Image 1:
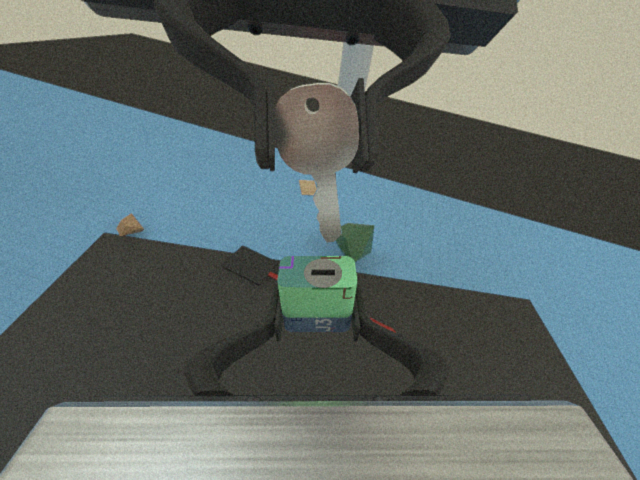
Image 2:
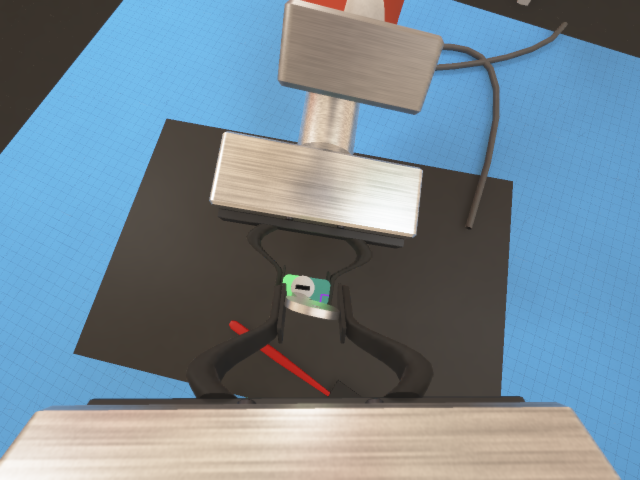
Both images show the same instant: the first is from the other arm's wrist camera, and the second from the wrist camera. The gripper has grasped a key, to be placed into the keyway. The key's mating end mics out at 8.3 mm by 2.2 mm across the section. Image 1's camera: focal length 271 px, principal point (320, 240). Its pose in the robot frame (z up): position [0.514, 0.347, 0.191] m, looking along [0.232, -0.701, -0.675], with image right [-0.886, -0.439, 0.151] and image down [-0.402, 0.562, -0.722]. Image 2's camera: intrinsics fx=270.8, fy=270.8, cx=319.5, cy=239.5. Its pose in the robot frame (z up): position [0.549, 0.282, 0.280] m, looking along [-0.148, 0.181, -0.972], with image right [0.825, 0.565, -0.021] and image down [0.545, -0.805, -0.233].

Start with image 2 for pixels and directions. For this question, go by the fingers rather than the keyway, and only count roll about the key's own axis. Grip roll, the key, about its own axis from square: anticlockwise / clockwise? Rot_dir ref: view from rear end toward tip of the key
clockwise
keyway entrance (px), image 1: (323, 272)
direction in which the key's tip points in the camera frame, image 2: [-0.23, 0.05, 0.97]
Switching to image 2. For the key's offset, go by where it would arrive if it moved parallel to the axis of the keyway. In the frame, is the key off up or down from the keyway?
down
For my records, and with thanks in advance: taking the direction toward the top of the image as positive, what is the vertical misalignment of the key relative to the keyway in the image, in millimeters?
-4.1 mm
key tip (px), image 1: (330, 240)
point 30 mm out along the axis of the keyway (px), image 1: (324, 205)
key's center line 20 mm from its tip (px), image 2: (304, 300)
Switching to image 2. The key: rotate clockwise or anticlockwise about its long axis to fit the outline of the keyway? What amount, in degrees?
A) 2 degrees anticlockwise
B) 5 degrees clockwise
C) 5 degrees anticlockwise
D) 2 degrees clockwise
C
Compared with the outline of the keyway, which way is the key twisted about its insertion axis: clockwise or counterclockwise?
It's twisted clockwise.
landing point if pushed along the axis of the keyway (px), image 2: (297, 294)
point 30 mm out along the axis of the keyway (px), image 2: (306, 286)
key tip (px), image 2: (298, 294)
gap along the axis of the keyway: 12.1 mm
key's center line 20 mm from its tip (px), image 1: (323, 188)
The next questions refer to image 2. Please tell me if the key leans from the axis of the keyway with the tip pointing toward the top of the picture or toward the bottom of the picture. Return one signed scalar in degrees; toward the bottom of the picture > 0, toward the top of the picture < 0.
-8
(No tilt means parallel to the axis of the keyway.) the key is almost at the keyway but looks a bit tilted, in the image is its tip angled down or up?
its tip is angled up.
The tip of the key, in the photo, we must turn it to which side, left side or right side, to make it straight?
right
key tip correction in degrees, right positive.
7
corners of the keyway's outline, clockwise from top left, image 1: (311, 269), (334, 269), (335, 275), (311, 275)
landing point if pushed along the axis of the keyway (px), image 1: (329, 263)
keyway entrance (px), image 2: (302, 287)
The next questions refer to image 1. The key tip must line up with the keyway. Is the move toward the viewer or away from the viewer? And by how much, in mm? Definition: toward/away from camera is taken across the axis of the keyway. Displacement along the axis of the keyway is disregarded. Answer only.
4.6 mm toward
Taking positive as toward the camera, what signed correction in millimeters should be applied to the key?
+4.6 mm
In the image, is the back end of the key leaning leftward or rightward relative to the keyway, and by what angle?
Leftward, 8°
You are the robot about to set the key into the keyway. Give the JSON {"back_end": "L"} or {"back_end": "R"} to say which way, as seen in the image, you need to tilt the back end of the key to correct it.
{"back_end": "R"}
